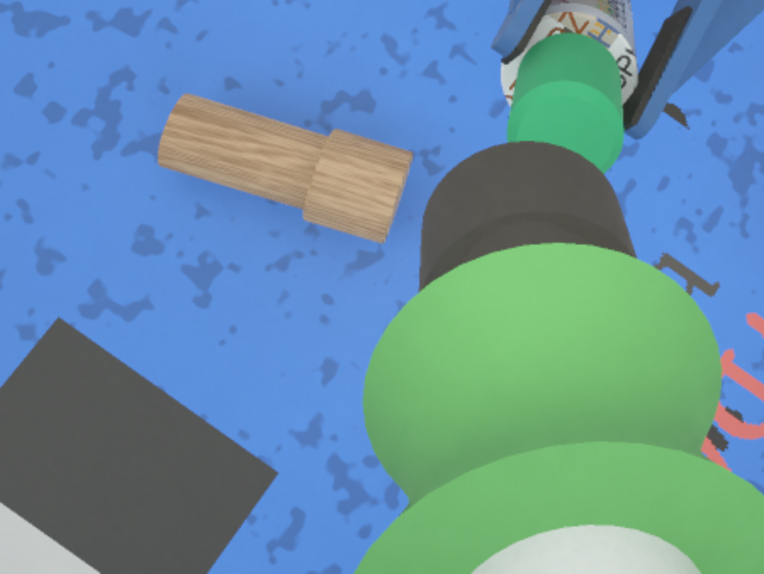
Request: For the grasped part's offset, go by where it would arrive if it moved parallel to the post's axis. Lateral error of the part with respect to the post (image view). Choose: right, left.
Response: Left
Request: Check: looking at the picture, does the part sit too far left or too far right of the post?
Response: Too far left
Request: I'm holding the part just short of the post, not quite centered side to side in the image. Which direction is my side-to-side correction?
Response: Rightward.
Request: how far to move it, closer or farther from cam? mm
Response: closer, 1.0 mm
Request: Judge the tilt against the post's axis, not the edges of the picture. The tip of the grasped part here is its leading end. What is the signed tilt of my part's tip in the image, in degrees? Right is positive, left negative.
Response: -8°
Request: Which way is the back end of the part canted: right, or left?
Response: It's canted right.
